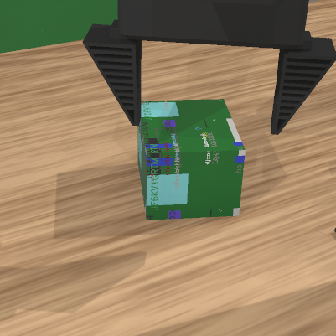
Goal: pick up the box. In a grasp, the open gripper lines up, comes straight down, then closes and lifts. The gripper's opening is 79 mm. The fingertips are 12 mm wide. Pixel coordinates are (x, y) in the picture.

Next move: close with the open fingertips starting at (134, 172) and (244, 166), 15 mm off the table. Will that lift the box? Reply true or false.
true
